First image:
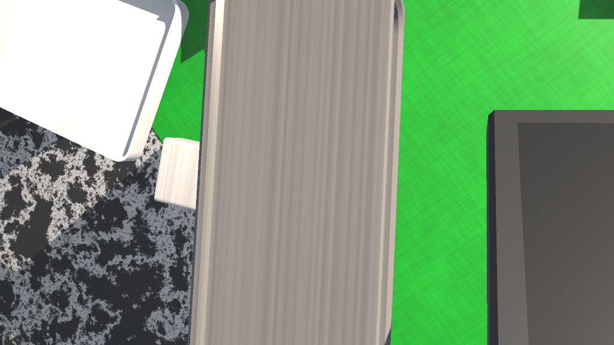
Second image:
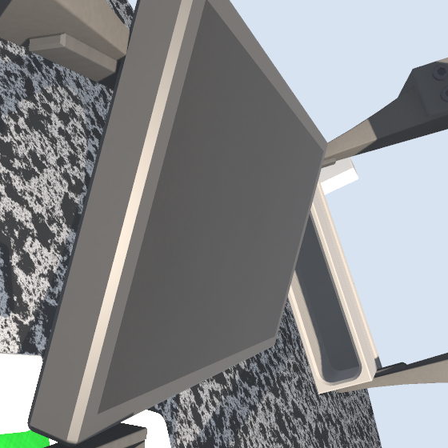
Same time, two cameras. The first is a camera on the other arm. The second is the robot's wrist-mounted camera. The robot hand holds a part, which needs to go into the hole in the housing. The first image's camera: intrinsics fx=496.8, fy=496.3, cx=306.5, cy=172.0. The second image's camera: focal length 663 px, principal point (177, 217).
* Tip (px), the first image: (488, 268)
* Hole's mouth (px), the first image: (391, 198)
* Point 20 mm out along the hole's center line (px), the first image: (515, 204)
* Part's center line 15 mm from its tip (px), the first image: (591, 276)
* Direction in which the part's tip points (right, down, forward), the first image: [-0.96, -0.04, 0.29]
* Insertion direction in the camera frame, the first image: [-0.96, -0.04, 0.29]
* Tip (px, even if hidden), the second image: (289, 241)
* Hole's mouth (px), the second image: (307, 274)
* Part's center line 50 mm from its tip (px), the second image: (250, 231)
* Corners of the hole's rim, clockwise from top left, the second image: (257, 181), (294, 168), (362, 375), (322, 385)
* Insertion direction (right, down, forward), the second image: [0.34, 0.08, 0.94]
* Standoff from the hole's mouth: 16.1 mm
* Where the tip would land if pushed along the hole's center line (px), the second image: (298, 243)
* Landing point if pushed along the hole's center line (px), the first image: (388, 259)

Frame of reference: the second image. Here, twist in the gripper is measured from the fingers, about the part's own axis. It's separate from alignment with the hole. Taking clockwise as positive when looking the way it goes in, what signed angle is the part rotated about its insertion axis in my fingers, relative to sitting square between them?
12°

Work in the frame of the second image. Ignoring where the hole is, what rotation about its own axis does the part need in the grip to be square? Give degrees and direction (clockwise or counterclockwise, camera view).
12° counterclockwise

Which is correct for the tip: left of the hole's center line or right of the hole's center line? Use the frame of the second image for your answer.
Left

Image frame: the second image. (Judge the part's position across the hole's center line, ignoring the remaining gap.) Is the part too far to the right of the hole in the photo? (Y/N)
N

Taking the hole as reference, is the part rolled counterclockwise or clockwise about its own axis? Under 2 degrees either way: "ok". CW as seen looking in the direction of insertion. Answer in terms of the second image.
Clockwise

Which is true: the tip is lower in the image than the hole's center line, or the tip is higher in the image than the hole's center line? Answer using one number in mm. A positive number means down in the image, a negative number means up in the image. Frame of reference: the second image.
-10.1

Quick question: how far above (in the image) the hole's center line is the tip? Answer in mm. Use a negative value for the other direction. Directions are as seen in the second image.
10.1
